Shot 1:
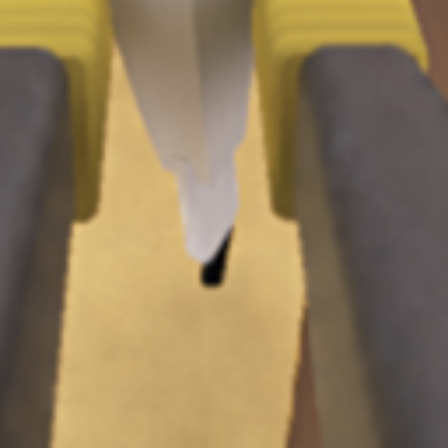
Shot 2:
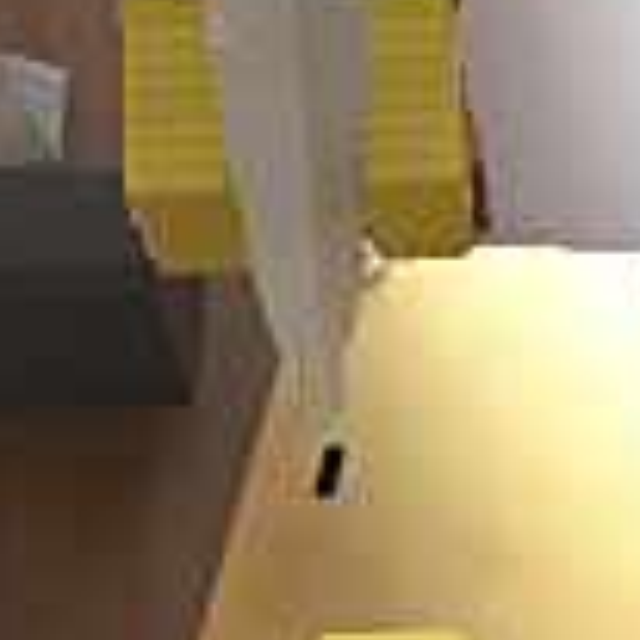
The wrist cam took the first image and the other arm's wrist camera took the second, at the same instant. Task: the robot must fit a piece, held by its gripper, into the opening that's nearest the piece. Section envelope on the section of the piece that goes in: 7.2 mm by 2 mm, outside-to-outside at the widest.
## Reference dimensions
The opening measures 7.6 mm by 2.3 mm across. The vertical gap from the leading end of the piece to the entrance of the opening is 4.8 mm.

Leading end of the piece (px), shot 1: (214, 236)
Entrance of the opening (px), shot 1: (216, 252)
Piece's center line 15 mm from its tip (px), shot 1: (200, 119)
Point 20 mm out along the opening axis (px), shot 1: (219, 106)
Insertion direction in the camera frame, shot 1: [0.01, 0.73, 0.68]
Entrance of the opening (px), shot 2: (329, 471)
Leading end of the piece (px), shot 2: (325, 426)
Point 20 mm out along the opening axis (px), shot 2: (298, 323)
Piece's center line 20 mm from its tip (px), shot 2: (311, 277)
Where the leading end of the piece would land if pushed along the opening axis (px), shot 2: (332, 459)
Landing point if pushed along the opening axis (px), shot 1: (214, 268)

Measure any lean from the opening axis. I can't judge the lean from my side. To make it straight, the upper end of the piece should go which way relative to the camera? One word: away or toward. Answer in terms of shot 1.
toward

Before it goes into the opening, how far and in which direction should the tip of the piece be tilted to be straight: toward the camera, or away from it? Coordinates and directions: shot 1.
2° away from the camera

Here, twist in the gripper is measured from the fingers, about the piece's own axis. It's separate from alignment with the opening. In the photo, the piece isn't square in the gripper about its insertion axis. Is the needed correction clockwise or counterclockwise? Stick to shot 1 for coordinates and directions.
Counterclockwise

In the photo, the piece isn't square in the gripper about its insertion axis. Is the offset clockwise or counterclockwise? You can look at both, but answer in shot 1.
Clockwise

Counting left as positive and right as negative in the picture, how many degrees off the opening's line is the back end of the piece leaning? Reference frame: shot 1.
5°

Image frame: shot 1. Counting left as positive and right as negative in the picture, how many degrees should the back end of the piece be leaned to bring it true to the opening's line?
-5°

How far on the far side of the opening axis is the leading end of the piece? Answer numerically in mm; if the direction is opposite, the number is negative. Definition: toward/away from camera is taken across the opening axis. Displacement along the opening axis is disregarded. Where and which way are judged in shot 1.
-1.6

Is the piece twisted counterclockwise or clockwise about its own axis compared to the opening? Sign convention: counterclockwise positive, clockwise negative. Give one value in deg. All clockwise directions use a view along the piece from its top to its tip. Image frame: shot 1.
-20

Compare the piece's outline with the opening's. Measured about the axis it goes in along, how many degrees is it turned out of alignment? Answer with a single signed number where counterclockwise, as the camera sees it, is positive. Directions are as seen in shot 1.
-20 degrees
